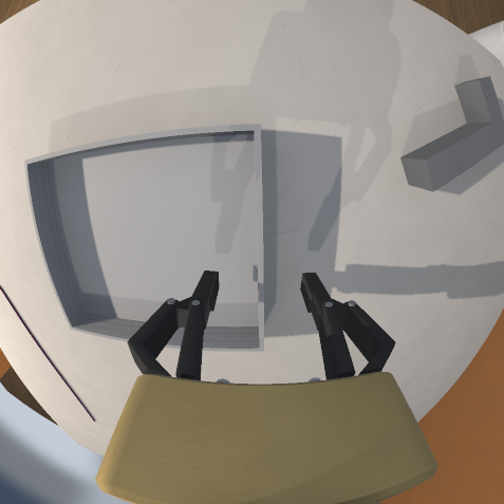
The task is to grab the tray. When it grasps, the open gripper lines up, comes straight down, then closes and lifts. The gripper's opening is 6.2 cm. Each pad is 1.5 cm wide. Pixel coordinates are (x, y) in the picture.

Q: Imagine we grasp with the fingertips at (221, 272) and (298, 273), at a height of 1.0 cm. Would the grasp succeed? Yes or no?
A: Yes
